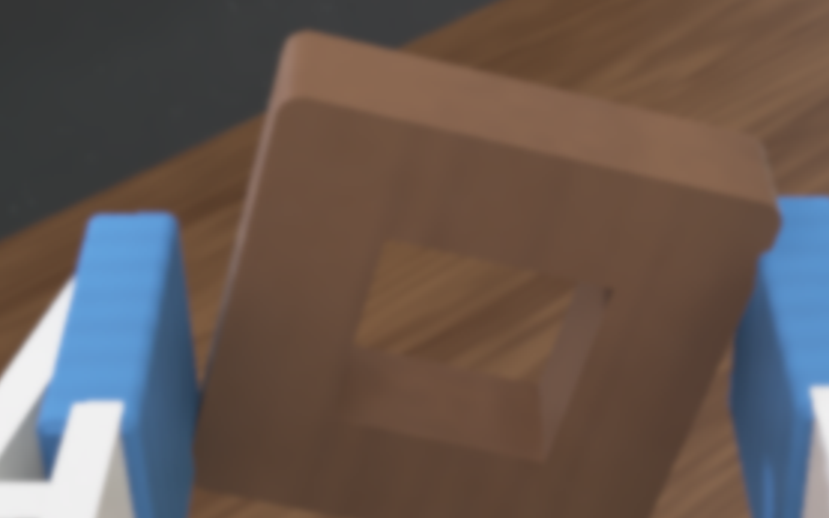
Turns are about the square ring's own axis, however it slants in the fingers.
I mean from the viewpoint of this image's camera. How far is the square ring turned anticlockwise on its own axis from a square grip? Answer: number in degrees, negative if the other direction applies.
-17
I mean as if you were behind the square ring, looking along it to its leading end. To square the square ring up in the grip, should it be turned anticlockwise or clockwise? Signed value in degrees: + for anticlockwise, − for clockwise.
+17
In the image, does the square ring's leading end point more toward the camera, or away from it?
Away
